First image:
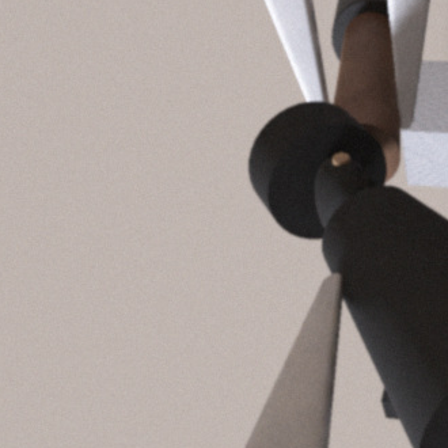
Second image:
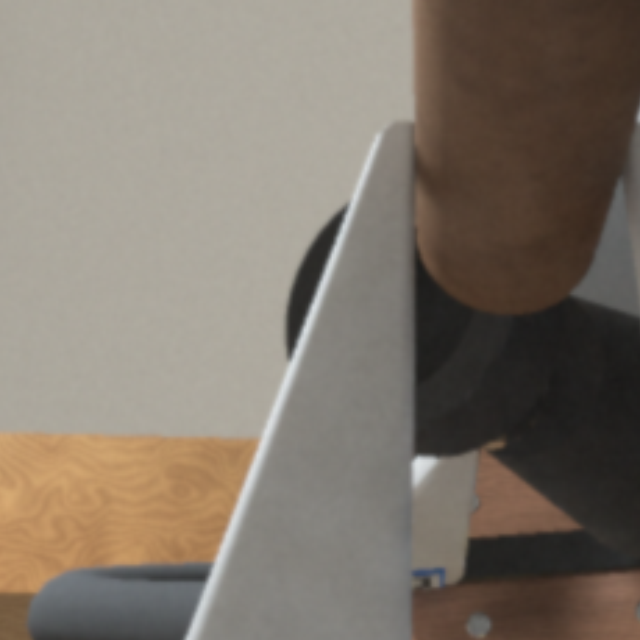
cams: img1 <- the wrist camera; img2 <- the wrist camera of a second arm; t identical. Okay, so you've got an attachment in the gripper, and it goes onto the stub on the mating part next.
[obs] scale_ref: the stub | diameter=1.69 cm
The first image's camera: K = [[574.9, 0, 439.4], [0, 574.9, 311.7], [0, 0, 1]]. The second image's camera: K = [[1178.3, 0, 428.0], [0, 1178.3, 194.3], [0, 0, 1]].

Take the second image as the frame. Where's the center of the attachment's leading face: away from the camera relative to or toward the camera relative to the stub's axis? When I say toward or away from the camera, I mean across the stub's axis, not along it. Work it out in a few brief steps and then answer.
The second image: leading end at (393, 301), stub at (507, 229)
The first image: leading end at (308, 160), stub at (363, 157)
Let g be the gap along the axis, d the offset away from the second image's camera, and s the offset to the right in the second image
s ≈ -10.5 mm
In the second image it looks 8.4 mm out along the axis: 0.43 g - 0.9 d - 0.1 s = 8.4
In the first image it looks 2.0 mm out along the axis: 0.55 g + 0.81 d - 0.22 s = 2.0
Solving: g = 6.7 mm, d = -5.0 mm
Final answer: Toward
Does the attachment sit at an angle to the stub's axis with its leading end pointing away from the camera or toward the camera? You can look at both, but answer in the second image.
Toward
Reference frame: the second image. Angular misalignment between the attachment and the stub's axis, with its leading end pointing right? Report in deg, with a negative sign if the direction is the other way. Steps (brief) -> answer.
Leading end at (393, 301)
50 mm back along its center line: (597, 409)
If it were straight, that would be at (403, 438)
The difference has a component of 191.5 px right
At about 7.59 px/mm, that's 191.5 / 7.59 = 25.2 mm
Its tail end leans asin(25.2 / 50) = 30° that way, so its leading end points left
Final answer: -30
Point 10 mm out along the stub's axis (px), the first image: (361, 183)
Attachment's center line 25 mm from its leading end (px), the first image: (363, 224)
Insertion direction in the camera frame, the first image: [-0.04, -0.74, 0.67]
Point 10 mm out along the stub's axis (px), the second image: (501, 271)
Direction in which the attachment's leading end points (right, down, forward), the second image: [-0.51, -0.35, -0.79]
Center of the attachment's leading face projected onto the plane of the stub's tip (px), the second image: (391, 273)
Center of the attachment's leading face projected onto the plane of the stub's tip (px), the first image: (311, 143)
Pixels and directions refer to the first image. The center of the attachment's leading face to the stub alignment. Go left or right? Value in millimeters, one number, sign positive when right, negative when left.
11.6
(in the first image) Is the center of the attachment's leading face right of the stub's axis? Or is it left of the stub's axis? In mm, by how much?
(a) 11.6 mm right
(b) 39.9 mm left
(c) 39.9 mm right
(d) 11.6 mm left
d
